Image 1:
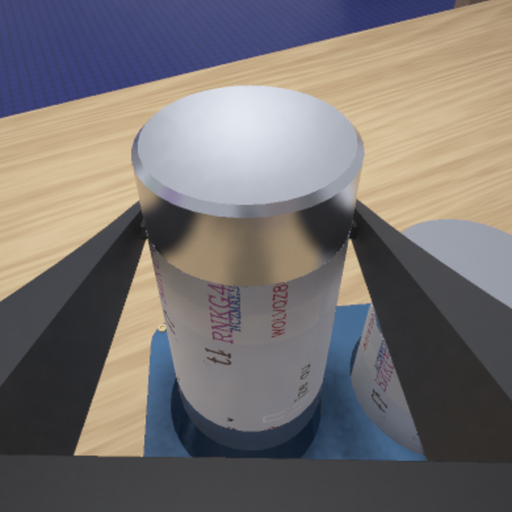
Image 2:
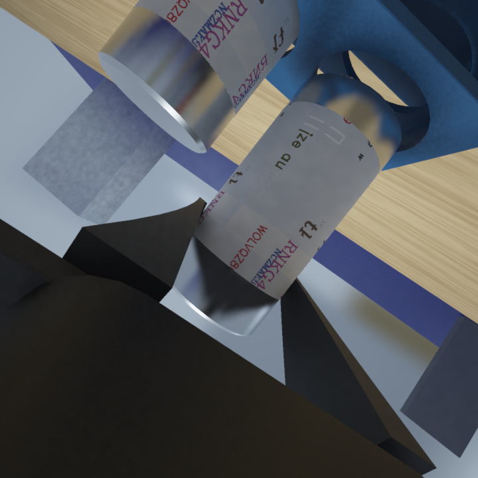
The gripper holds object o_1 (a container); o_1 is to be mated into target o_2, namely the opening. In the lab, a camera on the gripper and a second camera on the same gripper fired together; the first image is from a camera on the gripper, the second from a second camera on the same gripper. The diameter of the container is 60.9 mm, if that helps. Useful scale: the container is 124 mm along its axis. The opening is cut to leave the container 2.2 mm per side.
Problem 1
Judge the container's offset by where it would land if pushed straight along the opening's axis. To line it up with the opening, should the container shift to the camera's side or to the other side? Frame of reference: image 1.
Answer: the camera's side

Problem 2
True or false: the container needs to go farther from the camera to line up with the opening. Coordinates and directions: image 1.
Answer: False

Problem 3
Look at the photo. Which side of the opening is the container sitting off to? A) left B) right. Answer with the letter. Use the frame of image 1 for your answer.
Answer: B
